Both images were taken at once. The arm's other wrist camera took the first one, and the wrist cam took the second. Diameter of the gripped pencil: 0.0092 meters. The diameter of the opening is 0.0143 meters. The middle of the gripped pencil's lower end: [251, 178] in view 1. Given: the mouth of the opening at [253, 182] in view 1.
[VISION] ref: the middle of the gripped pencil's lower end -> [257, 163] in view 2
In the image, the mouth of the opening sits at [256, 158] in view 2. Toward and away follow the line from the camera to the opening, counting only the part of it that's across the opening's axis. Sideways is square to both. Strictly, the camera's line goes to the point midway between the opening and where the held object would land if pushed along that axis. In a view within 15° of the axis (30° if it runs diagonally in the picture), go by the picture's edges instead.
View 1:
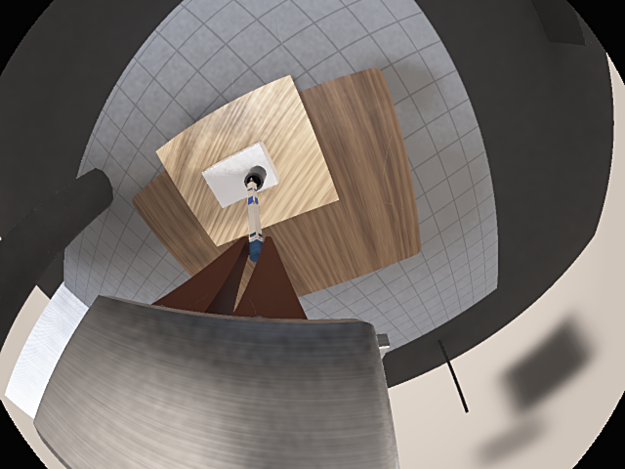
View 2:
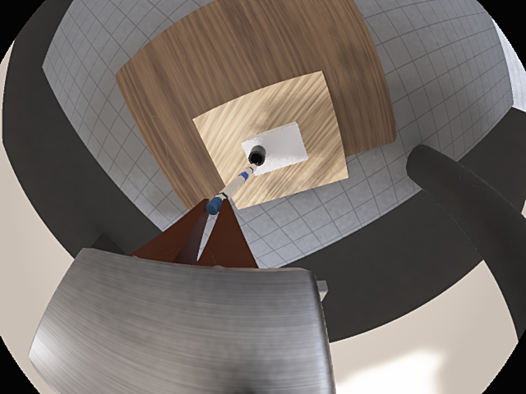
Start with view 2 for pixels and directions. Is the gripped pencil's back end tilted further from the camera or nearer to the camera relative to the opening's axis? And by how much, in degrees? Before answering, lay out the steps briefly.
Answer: Leading end at [257, 163]
50 mm back along its center line: [243, 177]
If it were straight, that would be at [253, 181]
The difference has a component of 1.5 px nearer to the camera
At about 0.95 px/mm, that's 1.5 / 0.95 = 1.6 mm
Its back end leans asin(1.6 / 50) = 2° that way, so its leading end points further from the camera
Answer: nearer, 2°
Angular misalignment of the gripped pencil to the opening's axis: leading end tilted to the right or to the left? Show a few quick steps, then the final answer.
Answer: Leading end at [257, 163]
50 mm back along its center line: [243, 177]
If it were straight, that would be at [253, 181]
The difference has a component of 10.8 px to the left
At about 1.07 px/mm, that's 10.8 / 1.07 = 10.1 mm
Its back end leans asin(10.1 / 50) = 12° that way, so its leading end points to the right
Answer: right
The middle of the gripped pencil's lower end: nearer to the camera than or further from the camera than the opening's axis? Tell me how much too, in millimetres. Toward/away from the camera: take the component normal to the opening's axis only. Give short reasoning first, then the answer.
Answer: View 2: leading end at [257, 163], opening at [256, 158]
View 1: leading end at [251, 178], opening at [253, 182]
Let g be the gap along the axis, d the offset away from view 2's camera, and s the offset to the right in view 2
s ≈ 2.3 mm
In view 2 it looks 4.8 mm out along the axis: 0.34 g + 0.94 d - 0.01 s = 4.8
In view 1 it looks -1.9 mm out along the axis: 0.38 g - 0.88 d + 0.28 s = -1.9
Solving: g = 2.8 mm, d = 4.1 mm
Answer: further, 4.1 mm
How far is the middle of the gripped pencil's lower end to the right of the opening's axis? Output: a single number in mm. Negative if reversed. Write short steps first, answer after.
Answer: Leading end at [257, 163], opening at [256, 158]
Gap along the axis ≈ 2.9 mm
Pushed straight in, it lands at [257, 162]
Its miss has a component of 2.0 px to the right
Scale that way ≈ 0.84 px/mm
Offset = 2.0 / 0.84 = 2.4 mm
Answer: 2.4
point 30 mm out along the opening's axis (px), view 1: [248, 193]
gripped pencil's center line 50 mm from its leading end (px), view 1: [252, 203]
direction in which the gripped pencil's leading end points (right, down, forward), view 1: [-0.25, -0.61, 0.75]
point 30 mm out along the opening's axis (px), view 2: [254, 168]
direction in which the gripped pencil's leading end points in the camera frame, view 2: [0.25, -0.44, 0.86]
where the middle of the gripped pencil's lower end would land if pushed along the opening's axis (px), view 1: [252, 177]
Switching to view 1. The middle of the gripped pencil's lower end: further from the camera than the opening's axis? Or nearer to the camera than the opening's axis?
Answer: nearer
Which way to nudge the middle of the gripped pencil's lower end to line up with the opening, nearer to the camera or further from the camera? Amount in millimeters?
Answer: further, 3.1 mm
